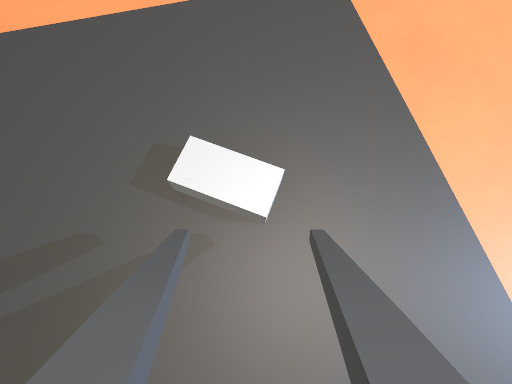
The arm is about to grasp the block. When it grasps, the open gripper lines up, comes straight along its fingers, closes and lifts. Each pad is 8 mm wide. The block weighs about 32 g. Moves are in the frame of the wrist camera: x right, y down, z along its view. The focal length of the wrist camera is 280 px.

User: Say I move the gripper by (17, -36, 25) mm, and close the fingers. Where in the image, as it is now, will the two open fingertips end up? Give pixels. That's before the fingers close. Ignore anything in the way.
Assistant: (228, 167) and (329, 167)

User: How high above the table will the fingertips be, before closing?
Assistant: 24 mm

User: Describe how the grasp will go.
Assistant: The fingers miss it, and close on air.
